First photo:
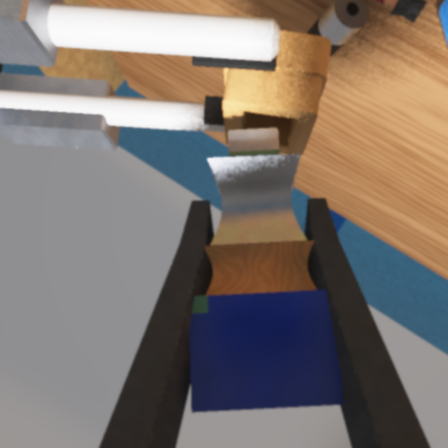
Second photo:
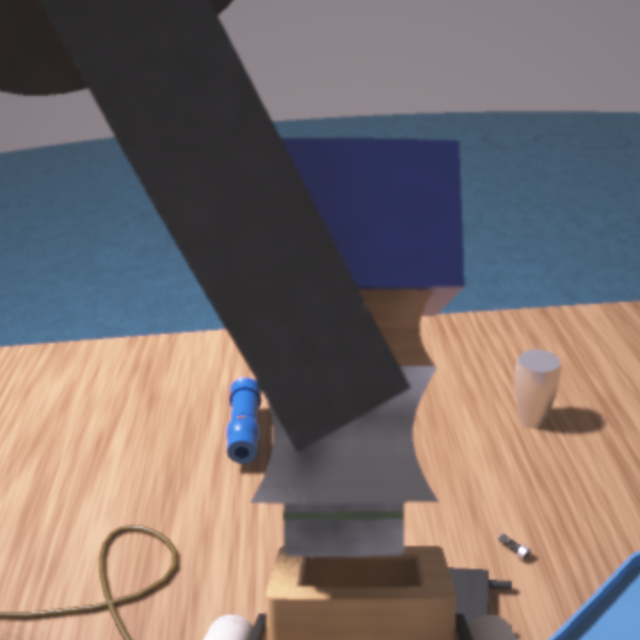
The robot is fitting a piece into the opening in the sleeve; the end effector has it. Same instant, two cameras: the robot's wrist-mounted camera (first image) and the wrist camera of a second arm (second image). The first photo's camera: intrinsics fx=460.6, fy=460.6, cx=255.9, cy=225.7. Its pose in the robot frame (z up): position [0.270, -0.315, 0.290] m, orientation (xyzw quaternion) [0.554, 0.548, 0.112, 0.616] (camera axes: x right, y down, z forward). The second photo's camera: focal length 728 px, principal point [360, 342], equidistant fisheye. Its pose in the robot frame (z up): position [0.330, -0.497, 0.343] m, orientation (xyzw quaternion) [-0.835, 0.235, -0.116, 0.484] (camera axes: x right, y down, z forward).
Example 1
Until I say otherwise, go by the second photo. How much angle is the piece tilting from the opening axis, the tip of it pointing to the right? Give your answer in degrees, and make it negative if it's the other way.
0

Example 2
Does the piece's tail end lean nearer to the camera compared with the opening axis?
no

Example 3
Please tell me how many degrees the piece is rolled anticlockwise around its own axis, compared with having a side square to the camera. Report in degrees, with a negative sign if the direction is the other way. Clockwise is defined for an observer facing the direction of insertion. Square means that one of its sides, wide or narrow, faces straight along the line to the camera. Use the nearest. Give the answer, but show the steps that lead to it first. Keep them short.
Across its tip, its midline runs from [288, 549] to [397, 548]
Square to the camera, that would run from [289, 549] to [397, 549]
So it's rolled about 1° anticlockwise
Answer: 1

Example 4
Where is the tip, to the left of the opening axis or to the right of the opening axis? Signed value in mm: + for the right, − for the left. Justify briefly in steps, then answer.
Tip at [343, 549], opening at [360, 570]
Gap along the axis ≈ 6.0 mm
Pushed straight in, it lands at [343, 577]
Its miss has a component of 17.3 px to the left
Scale that way ≈ 4.97 px/mm
Offset = 17.3 / 4.97 = 3.5 mm
Answer: -3.5

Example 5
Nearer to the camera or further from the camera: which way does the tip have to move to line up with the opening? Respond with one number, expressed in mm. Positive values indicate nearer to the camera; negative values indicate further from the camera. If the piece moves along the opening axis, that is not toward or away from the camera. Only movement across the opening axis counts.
-3.7

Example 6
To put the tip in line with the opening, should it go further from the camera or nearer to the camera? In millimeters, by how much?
3.7 mm further

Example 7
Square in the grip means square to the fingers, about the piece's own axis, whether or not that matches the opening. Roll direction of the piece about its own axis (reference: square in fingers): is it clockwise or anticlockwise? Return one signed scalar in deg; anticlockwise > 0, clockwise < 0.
0
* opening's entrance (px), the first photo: [267, 131]
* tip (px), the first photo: [253, 142]
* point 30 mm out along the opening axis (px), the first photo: [254, 219]
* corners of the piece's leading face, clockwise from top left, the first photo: [229, 130], [276, 127], [274, 153], [233, 155]
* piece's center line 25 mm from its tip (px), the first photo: [257, 219]
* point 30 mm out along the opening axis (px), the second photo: [360, 427]
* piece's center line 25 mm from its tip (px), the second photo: [342, 423]
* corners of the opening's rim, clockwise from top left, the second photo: [305, 555], [416, 555], [421, 585], [299, 585]
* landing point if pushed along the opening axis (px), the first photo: [256, 125]
